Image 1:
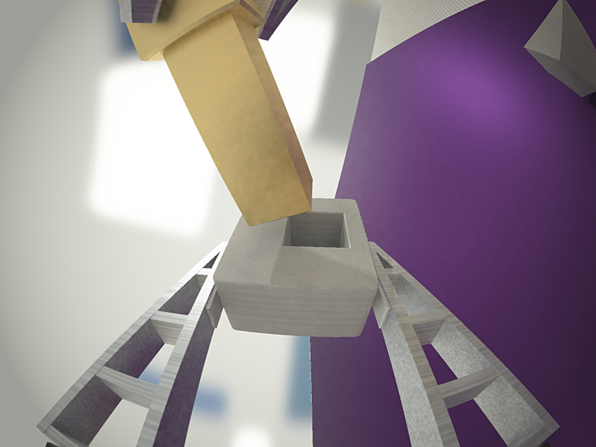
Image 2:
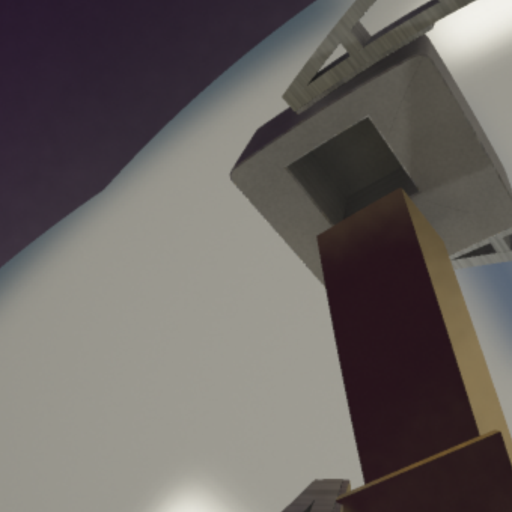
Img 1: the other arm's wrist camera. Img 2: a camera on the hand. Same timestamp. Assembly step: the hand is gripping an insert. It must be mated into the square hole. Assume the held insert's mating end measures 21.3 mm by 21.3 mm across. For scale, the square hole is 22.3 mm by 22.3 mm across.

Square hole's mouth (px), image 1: [316, 227]
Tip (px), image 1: [283, 202]
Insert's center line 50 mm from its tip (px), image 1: [222, 64]
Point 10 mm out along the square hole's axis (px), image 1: [317, 203]
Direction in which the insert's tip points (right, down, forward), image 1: [0.33, 0.77, 0.54]
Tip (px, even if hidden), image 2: [381, 236]
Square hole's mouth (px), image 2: [353, 178]
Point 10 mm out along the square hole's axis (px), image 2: [349, 197]
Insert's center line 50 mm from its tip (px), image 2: [435, 432]
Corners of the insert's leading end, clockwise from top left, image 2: [320, 234], [399, 188], [439, 239], [367, 277]
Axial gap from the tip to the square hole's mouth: 10.6 mm
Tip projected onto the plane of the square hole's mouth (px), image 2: [383, 214]
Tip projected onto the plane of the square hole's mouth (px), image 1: [284, 227]
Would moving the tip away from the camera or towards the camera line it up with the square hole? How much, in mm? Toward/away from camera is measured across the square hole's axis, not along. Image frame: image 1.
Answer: Away, 0.1 mm
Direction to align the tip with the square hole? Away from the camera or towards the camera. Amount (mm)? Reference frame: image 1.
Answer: Away, 0.1 mm
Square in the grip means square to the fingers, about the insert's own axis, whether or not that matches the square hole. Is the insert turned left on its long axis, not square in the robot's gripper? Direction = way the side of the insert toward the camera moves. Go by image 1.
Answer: No
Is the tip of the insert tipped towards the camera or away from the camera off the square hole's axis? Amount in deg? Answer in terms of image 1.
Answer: Away, 1.9 degrees
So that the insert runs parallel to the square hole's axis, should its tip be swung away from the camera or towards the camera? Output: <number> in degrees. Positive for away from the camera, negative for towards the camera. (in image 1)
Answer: -1.9
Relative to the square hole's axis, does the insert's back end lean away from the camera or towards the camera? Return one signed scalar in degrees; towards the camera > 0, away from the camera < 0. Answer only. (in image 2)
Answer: -13.2
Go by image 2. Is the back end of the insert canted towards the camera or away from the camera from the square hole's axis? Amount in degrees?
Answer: Away, 13.2 degrees
